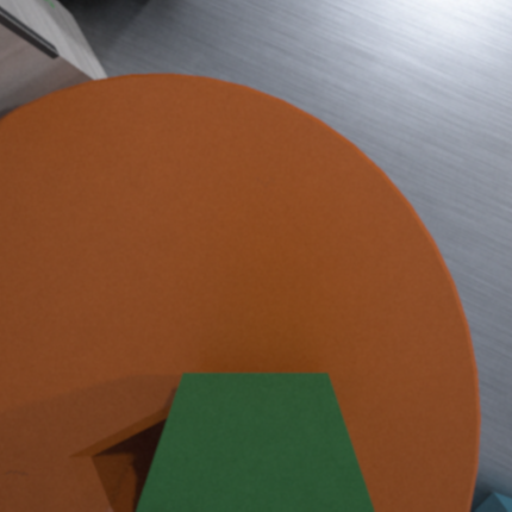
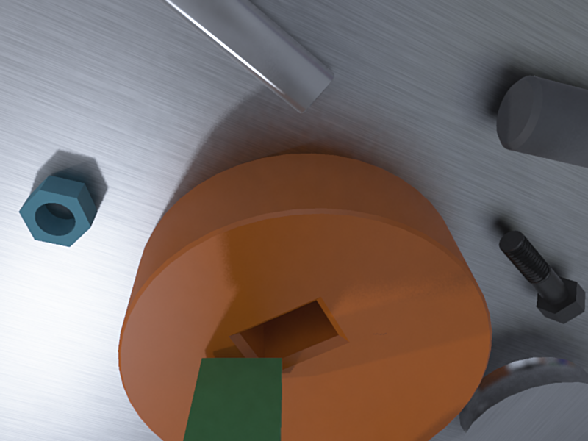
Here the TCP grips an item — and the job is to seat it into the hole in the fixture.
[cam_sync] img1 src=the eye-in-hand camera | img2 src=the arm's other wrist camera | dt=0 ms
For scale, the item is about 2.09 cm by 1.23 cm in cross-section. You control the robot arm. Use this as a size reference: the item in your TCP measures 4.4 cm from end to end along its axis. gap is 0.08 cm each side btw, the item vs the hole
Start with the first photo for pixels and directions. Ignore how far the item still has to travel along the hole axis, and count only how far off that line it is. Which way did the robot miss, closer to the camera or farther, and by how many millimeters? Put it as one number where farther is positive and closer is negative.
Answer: -13 mm
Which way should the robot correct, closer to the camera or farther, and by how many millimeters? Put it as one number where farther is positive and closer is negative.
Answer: +13 mm
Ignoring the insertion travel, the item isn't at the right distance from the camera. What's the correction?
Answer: Move it farther from the camera.
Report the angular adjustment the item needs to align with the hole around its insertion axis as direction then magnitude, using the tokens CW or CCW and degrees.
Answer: CCW 27
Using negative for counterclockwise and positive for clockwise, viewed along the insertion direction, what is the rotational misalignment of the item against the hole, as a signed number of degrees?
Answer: +27°
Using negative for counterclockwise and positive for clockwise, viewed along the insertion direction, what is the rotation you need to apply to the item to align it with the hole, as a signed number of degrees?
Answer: -27°
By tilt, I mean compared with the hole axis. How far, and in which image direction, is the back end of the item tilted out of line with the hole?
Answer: 6° to the right
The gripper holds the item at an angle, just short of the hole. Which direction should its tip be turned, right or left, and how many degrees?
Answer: Right, 6 degrees
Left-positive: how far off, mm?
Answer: -9 mm
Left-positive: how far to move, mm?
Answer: 9 mm
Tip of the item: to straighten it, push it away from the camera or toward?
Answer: Away
